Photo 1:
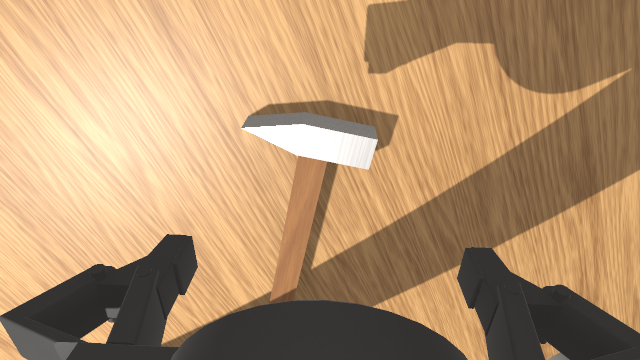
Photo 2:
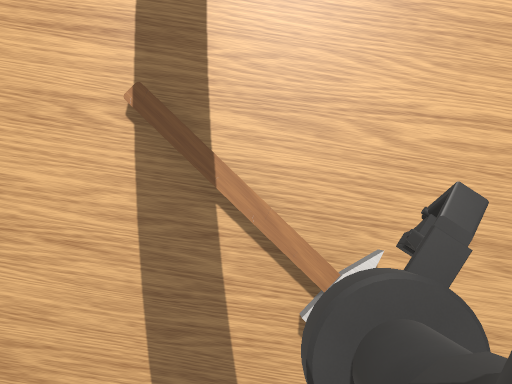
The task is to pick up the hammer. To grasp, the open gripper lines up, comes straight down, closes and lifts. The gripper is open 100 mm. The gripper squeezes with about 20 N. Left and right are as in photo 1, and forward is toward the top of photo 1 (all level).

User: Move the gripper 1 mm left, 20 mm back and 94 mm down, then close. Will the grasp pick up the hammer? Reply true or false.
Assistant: false

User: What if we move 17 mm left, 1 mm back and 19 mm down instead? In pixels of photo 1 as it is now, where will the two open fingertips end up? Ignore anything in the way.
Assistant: (172, 221) and (407, 231)

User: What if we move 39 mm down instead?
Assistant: (223, 196) and (436, 205)

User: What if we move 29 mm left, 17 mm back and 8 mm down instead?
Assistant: (140, 268) and (376, 278)

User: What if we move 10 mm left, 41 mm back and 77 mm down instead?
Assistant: (232, 219) and (395, 226)

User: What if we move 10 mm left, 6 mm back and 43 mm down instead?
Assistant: (206, 202) and (411, 210)

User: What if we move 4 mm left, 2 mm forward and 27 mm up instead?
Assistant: (151, 302) and (473, 317)

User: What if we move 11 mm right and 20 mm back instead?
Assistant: (230, 290) and (478, 302)
